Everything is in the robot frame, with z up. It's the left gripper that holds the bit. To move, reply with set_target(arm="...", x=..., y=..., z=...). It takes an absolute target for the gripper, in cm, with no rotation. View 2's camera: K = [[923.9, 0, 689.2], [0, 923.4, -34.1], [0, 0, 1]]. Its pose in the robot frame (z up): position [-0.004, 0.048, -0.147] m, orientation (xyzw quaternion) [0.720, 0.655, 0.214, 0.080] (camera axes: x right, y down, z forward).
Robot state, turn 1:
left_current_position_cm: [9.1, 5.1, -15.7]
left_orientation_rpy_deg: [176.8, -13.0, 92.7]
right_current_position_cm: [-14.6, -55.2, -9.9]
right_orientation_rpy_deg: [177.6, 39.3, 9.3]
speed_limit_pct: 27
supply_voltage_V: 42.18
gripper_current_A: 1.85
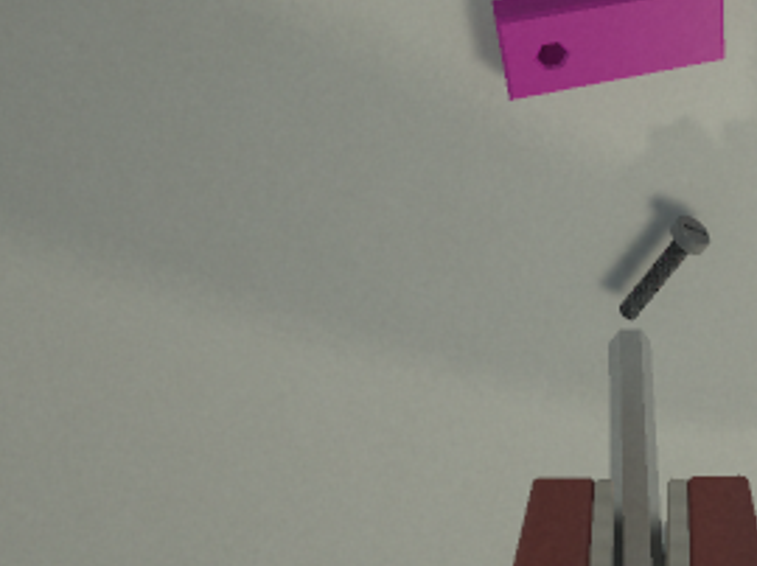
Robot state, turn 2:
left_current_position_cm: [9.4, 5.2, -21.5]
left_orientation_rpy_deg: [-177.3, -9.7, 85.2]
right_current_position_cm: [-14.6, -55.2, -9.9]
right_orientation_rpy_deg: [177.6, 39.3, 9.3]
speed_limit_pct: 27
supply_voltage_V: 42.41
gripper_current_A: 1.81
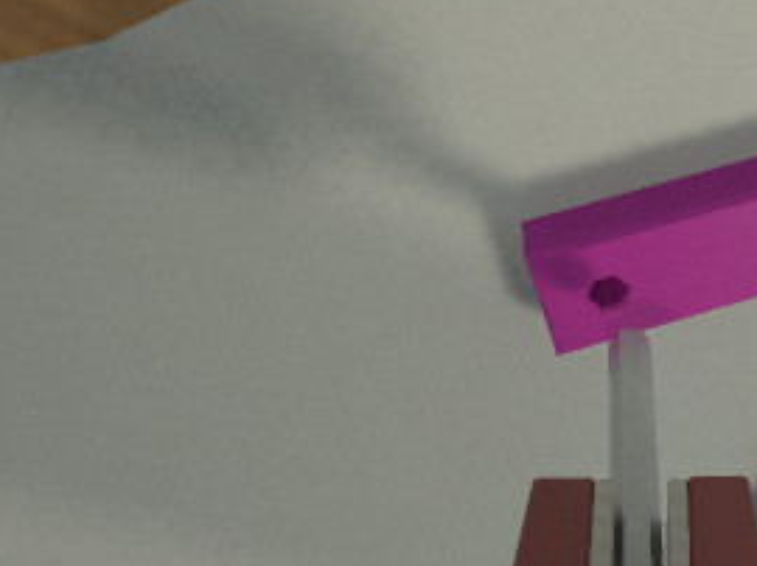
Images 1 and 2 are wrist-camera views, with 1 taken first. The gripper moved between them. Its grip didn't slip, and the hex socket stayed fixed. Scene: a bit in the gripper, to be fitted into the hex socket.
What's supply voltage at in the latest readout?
42.41 V
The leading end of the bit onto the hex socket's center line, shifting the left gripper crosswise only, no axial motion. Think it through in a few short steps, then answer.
Now at [9.4, 5.2, -21.5]
Move by [-0.2, -0.2, 0.0]
x: 9.4 - 0.2 = 9.2
y: 5.2 - 0.2 = 5.0
z: -21.5 + 0.0 = -21.5
Answer: set_target(arm="left", x=9.2, y=5.0, z=-21.5)
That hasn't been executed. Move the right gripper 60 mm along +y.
set_target(arm="right", x=-14.6, y=-49.2, z=-9.9)
